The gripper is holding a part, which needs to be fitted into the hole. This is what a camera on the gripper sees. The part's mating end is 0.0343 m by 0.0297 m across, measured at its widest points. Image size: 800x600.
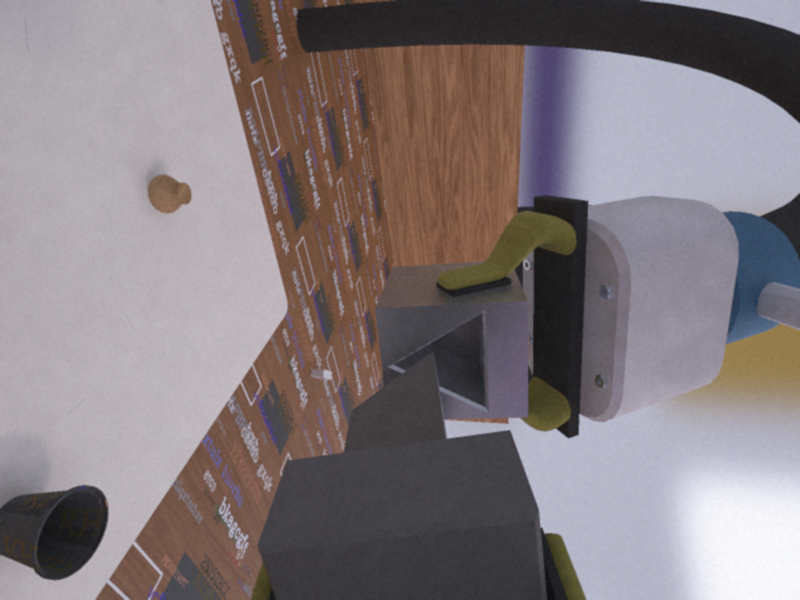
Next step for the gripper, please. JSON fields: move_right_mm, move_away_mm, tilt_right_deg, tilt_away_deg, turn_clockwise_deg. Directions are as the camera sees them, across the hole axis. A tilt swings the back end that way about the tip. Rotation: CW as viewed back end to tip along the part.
{"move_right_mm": 13.0, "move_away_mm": -11.4, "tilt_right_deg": -5, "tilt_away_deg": 1, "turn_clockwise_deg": 4}
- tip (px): (410, 402)
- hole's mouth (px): (453, 364)
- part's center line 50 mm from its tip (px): (414, 520)
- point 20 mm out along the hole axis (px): (453, 396)
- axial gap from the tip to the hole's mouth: 7 mm
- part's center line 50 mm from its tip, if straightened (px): (393, 521)
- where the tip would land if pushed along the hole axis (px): (412, 390)
